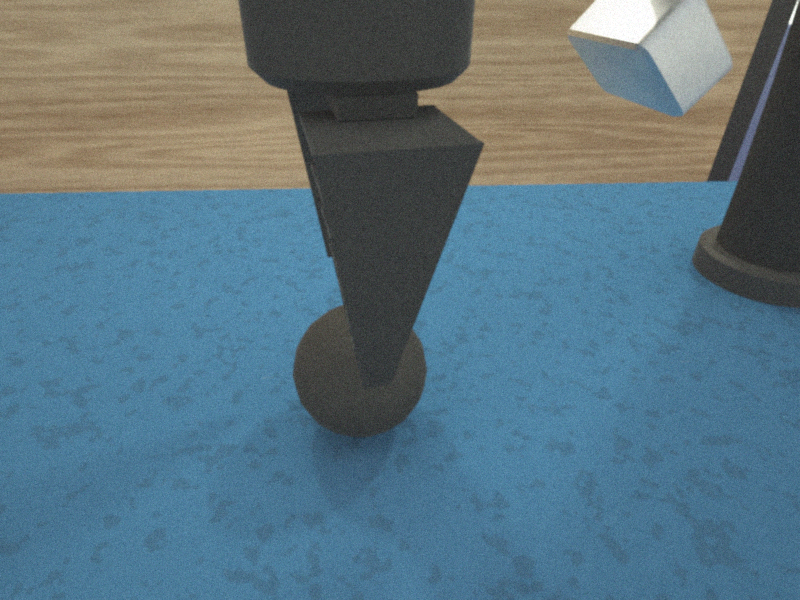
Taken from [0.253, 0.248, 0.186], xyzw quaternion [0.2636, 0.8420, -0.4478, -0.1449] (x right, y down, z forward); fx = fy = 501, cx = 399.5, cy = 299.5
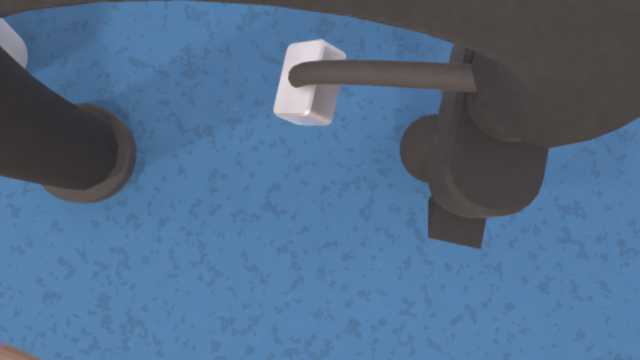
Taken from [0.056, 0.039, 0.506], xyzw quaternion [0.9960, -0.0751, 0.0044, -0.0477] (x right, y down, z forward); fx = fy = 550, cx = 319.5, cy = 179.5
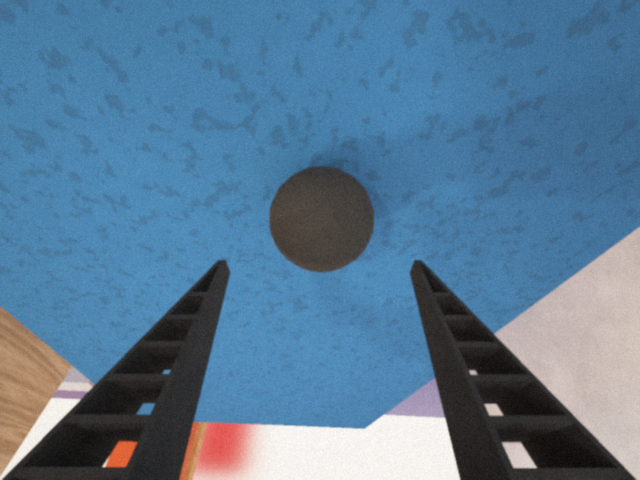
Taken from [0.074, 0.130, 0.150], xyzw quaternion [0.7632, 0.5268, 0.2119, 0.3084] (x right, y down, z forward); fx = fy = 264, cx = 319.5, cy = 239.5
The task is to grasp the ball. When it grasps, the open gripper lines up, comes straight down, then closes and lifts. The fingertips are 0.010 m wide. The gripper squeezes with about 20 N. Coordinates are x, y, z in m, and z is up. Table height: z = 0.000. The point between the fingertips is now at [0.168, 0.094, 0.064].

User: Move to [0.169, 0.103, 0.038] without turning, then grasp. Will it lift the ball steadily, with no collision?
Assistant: Yes.

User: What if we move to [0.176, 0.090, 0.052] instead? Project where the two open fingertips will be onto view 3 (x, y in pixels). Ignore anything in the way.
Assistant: [235, 258] and [400, 259]

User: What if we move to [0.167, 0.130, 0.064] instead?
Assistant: [291, 244] and [489, 245]
